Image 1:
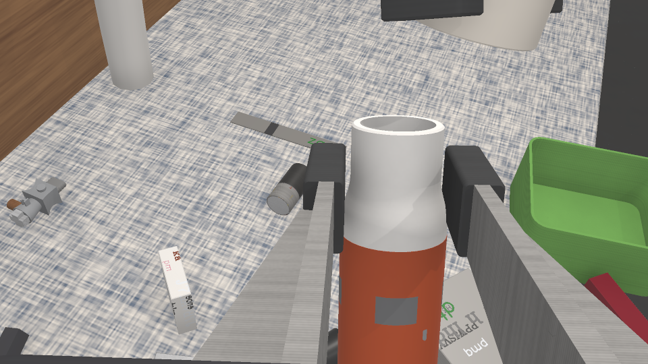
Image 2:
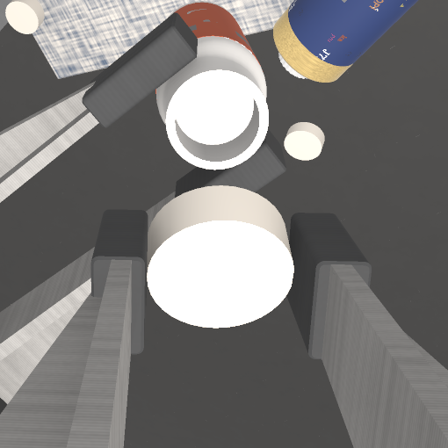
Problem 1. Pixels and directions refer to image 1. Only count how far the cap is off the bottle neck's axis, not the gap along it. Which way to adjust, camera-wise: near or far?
Far.
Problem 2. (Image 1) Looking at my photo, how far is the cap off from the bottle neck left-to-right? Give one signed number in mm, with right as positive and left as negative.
+15.6 mm
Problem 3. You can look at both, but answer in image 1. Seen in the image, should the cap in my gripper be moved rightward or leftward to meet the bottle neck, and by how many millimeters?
Leftward, 15.6 mm
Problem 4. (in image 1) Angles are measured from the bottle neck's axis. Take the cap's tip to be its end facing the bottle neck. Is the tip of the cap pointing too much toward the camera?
No
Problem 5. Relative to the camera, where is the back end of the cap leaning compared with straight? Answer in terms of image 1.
Toward the camera
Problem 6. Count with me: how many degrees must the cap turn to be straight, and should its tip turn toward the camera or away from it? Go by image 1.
7 degrees, toward the camera.
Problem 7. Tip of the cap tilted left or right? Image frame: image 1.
Left
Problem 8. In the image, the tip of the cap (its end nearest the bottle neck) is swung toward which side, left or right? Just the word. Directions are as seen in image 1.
left
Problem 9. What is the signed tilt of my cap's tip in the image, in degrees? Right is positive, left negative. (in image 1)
-14°
